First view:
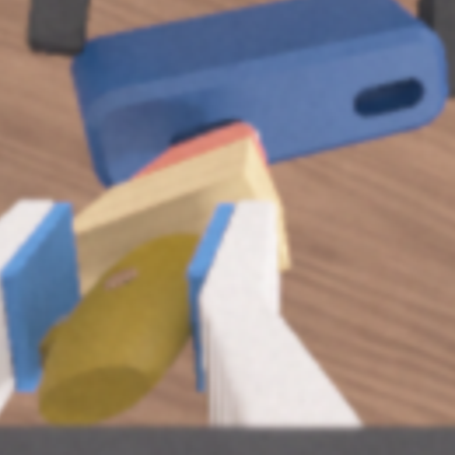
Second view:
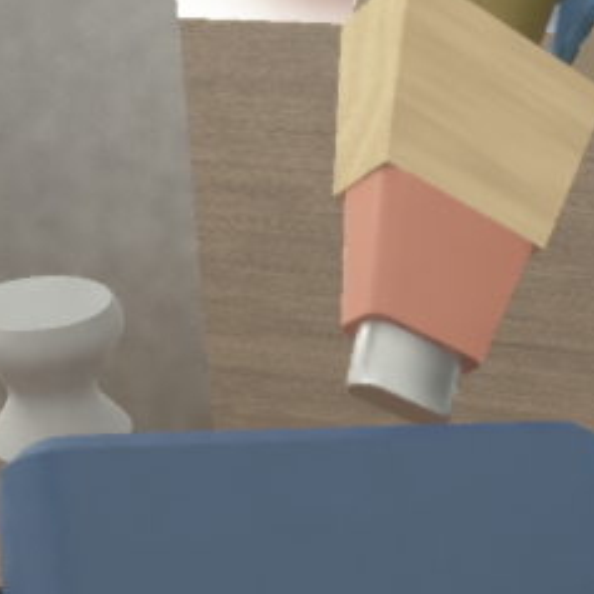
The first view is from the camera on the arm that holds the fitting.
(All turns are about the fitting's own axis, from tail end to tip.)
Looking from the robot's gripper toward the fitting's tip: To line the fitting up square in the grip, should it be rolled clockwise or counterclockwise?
clockwise

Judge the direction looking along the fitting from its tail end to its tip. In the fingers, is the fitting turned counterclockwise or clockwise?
counterclockwise

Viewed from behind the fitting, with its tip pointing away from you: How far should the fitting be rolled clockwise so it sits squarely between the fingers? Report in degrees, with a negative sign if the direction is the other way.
21
